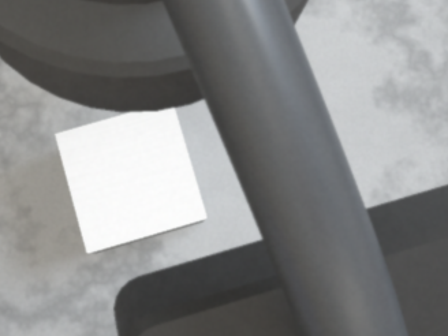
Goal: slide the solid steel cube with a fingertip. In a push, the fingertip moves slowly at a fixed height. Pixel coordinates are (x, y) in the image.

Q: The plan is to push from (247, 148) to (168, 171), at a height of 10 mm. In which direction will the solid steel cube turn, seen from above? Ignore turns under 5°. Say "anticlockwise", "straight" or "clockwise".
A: straight
